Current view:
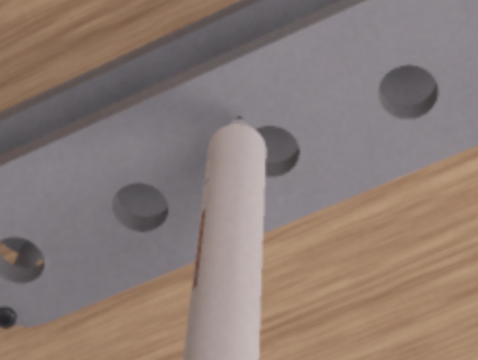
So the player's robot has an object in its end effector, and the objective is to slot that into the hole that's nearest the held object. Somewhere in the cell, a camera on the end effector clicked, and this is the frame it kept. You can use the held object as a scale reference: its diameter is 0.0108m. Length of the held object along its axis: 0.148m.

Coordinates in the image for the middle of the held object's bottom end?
(239, 118)

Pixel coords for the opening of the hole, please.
(270, 151)

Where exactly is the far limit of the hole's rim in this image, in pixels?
(266, 177)

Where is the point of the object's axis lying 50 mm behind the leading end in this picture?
(229, 247)

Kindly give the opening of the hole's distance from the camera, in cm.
26.7 cm

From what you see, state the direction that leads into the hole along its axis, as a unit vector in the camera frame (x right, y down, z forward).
[0.05, -0.48, 0.88]

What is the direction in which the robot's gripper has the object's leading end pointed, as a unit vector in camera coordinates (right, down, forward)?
[0.01, -0.45, 0.89]

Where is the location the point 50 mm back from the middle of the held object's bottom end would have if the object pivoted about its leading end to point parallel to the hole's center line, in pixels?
(218, 254)

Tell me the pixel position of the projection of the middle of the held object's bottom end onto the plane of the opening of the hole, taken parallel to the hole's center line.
(240, 115)

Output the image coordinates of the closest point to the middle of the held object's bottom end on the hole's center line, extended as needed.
(270, 154)

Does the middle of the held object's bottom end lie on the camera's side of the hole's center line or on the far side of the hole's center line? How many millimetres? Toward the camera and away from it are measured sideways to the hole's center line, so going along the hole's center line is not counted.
Camera's side, 7.2 mm

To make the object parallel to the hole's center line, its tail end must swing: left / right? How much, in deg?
Left, 2°

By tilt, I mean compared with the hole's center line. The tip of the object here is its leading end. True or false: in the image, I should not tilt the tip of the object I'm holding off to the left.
True

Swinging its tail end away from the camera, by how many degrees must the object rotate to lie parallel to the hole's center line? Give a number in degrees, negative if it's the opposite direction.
2

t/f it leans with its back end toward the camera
true
